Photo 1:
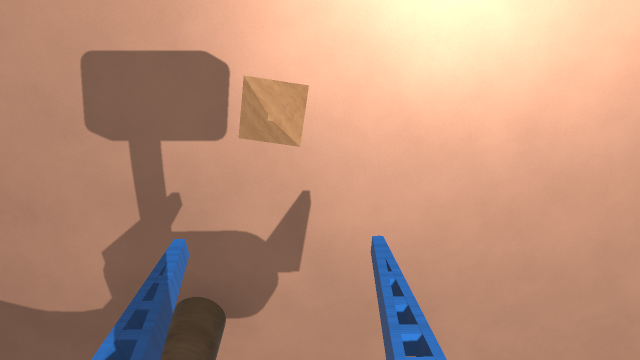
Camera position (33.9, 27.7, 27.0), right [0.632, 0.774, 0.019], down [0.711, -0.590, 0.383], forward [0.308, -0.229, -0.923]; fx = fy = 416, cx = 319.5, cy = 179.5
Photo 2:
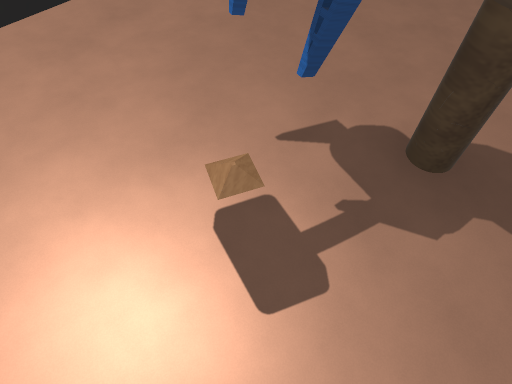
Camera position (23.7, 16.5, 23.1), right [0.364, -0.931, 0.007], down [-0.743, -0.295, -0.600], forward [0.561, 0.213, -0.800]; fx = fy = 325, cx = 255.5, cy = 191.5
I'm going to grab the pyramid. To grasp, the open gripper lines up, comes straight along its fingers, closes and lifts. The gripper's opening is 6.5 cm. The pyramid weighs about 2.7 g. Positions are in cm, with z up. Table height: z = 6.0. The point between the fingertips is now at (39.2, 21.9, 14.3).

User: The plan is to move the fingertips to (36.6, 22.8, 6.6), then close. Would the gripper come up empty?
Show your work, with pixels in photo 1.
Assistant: Open fingertips: (204, 119) and (335, 118)
Their height above the table: 0.6 cm
Way in: clear.
The fingers overlap it by 0.5 cm from their tips.
They meet a corner or a slope.
That's too steep for friction to hold.
Answer: Yes.
